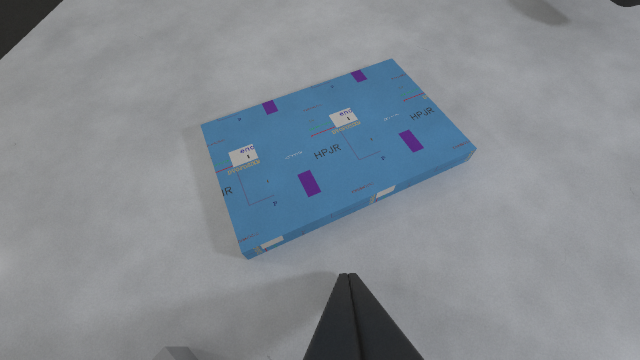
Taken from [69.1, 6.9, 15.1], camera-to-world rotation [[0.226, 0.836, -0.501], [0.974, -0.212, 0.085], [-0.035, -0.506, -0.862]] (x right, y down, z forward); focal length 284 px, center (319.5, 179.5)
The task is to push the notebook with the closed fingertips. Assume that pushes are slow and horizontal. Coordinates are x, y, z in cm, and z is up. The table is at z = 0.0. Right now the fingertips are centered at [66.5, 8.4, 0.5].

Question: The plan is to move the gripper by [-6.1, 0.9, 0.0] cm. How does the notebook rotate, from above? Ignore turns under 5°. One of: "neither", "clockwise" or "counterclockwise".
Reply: neither

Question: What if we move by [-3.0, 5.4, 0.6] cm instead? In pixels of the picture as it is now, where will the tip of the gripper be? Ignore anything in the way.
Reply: [429, 199]

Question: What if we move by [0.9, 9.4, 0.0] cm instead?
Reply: [532, 254]

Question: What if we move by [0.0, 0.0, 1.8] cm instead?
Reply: [349, 273]

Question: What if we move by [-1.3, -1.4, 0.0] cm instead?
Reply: [313, 261]
